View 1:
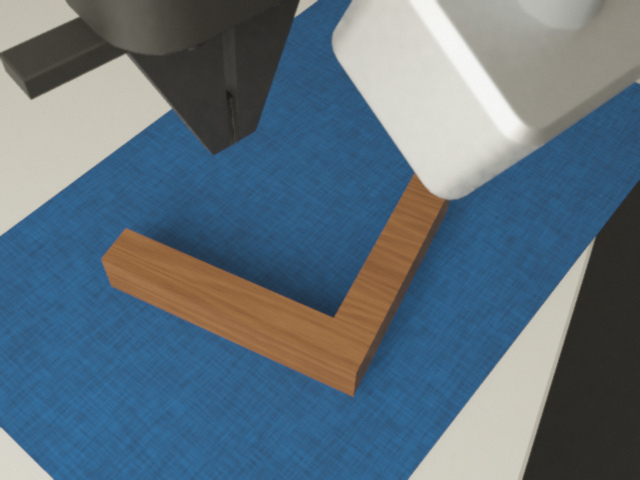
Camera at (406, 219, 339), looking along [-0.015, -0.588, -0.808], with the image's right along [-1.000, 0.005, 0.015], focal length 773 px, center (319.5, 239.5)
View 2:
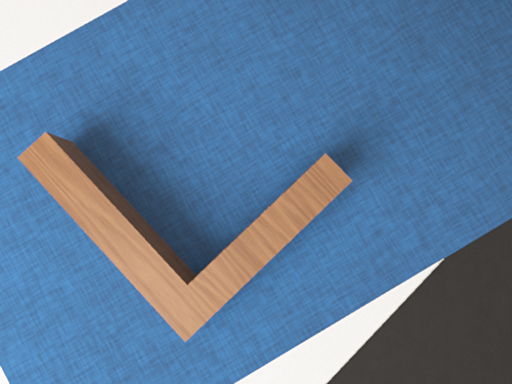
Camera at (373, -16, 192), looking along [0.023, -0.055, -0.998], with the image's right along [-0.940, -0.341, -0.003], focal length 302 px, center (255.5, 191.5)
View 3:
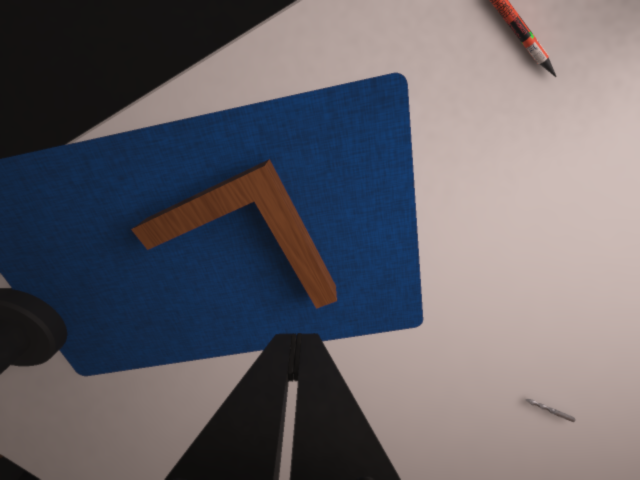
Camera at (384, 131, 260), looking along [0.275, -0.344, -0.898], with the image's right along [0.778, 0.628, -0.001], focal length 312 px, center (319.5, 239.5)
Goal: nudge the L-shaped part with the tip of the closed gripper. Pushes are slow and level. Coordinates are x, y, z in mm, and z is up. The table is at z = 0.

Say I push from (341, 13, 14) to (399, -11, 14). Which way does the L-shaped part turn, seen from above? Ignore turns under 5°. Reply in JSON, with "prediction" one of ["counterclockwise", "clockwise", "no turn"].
{"prediction": "counterclockwise"}
